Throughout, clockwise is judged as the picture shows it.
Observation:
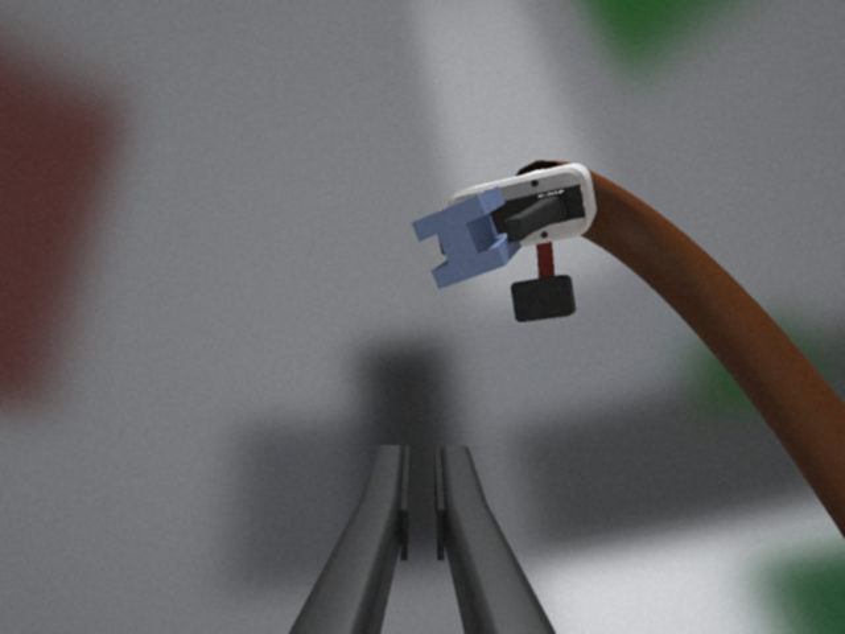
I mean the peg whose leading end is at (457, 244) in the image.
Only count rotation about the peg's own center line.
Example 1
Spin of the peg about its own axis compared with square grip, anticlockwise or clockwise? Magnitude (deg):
Anticlockwise, 10°

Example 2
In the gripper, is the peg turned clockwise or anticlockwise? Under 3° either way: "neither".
Anticlockwise
